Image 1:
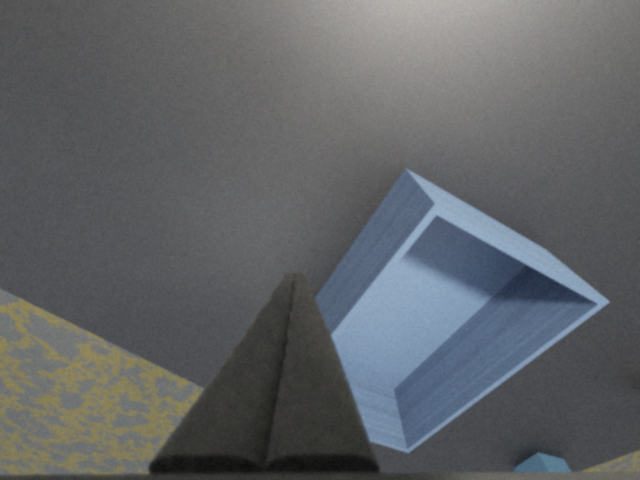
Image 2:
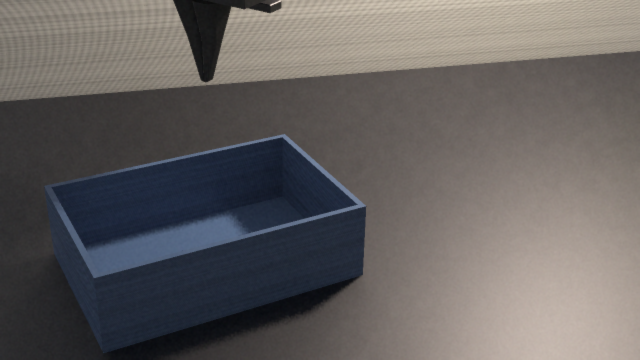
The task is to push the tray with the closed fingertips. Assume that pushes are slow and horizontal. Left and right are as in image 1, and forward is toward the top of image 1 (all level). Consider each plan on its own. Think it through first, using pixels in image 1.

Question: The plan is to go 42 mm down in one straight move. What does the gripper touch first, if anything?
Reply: Path of the gripper's tip: (295, 279) to (301, 227)
Height above the table: 88 mm to 46 mm
Nothing is in the way.
Answer: Nothing

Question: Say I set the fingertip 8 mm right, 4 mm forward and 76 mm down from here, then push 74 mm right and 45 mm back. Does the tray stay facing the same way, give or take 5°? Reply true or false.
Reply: Center of mass: (404, 322)
Path: (317, 194) to (429, 259)
Looking along the push, its line passes 49 mm left of the center of mass.
Pushing on the left turns it clockwise.
Answer: false

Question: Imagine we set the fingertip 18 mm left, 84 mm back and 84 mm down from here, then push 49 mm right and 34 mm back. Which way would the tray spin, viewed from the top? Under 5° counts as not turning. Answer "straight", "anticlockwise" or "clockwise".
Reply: Center of mass: (404, 322)
Path: (283, 300) to (346, 332)
Looking along the push, its line passes 45 mm right of the center of mass.
Pushing on the right turns it counterclockwise.
Answer: anticlockwise
